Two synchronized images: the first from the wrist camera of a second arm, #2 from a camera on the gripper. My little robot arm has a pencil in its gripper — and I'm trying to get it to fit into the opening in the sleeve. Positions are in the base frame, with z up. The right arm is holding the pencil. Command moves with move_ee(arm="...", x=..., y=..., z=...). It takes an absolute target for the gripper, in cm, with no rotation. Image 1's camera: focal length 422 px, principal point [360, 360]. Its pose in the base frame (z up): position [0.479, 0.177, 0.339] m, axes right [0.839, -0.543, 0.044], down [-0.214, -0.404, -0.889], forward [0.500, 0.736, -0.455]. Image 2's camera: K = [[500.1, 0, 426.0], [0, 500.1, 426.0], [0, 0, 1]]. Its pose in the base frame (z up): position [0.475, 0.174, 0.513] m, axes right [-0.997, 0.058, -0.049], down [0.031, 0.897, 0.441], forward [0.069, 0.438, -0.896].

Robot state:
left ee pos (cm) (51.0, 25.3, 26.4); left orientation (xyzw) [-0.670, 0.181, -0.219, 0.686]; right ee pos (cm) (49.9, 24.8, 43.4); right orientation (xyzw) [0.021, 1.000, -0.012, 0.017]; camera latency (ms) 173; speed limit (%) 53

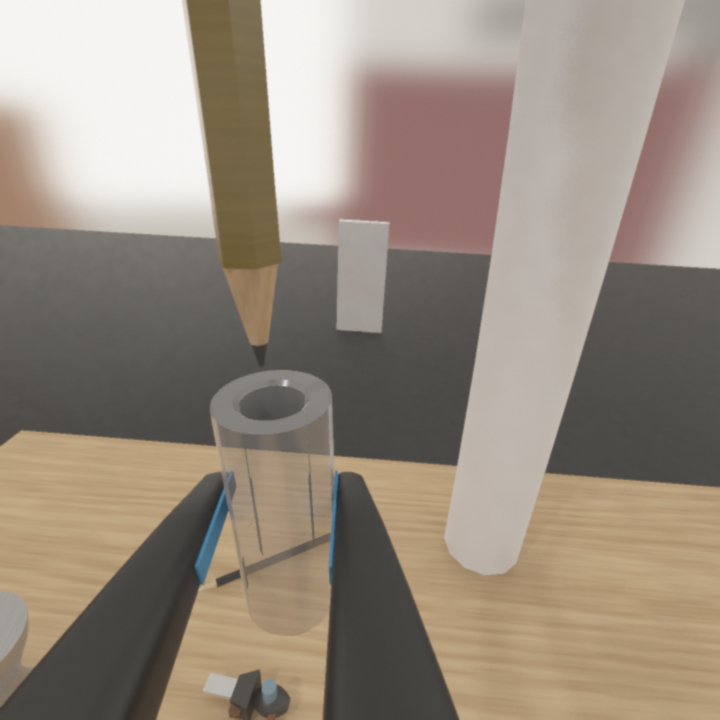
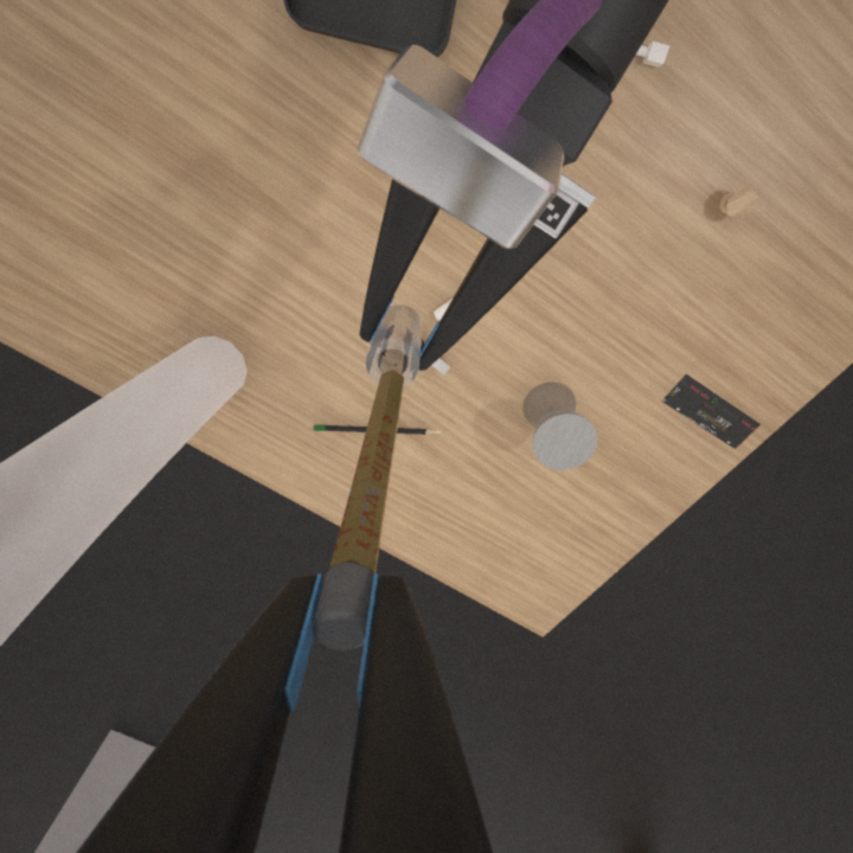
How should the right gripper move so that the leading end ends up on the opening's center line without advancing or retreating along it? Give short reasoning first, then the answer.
Now at (49.9, 24.8, 43.4)
Move by (0.3, 0.3, 0.0)
x: 49.9 + 0.3 = 50.2
y: 24.8 + 0.3 = 25.1
z: 43.4 + 0.0 = 43.4
Final answer: move_ee(arm="right", x=50.2, y=25.1, z=43.4)

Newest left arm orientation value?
[-0.670, 0.181, -0.219, 0.686]

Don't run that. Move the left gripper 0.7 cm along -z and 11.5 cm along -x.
move_ee(arm="left", x=39.5, y=25.3, z=25.7)
